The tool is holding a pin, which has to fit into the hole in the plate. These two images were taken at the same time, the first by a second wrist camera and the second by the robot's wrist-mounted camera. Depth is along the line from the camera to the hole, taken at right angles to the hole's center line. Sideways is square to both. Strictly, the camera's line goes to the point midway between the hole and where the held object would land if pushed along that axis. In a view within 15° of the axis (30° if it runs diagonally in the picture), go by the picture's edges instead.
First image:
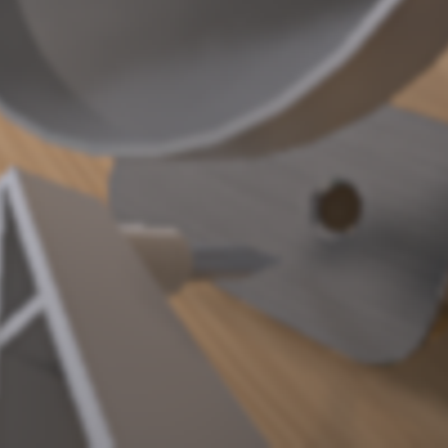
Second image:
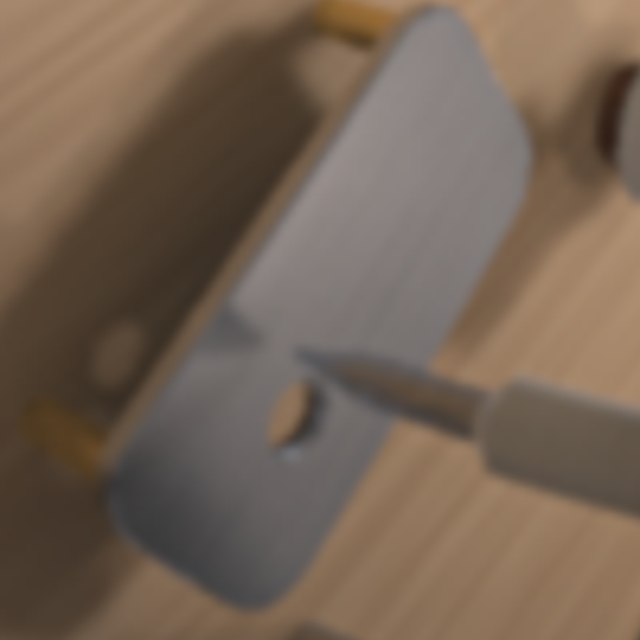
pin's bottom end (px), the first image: [279, 260]
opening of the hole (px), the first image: [335, 208]
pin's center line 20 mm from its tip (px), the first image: [169, 263]
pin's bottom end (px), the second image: [295, 352]
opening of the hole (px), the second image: [298, 419]
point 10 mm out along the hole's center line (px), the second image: [389, 459]
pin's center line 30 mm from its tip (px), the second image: [613, 456]
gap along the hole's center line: 2 mm
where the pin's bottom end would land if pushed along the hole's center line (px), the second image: [276, 344]
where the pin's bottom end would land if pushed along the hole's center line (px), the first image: [289, 259]

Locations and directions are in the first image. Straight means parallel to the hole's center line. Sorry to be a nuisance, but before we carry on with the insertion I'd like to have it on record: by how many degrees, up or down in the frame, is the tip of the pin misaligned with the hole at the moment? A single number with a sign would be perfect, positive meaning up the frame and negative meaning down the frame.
-2°

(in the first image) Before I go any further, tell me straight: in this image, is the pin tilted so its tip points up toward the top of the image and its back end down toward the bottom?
No

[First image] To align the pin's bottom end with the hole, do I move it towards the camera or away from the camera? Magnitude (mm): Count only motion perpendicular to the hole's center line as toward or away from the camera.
towards, 8 mm

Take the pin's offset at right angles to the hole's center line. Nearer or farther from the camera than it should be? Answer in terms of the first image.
farther

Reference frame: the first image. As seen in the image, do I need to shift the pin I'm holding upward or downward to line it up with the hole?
upward

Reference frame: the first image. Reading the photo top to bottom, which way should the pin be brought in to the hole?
Toward the top

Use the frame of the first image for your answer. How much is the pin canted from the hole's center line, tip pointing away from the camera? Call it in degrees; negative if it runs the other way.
-2

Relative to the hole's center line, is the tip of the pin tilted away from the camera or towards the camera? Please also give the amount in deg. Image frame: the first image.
towards, 2 degrees

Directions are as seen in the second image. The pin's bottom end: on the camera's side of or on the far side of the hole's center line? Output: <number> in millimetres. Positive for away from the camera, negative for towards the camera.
-8

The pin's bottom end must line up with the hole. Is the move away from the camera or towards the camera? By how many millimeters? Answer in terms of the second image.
away, 8 mm

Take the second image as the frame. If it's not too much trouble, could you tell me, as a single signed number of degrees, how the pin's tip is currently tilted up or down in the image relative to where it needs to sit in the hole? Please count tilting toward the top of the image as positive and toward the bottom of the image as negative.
-3°

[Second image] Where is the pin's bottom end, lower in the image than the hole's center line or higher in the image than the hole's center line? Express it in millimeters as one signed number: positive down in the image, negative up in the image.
-6

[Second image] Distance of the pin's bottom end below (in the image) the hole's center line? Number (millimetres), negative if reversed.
-6
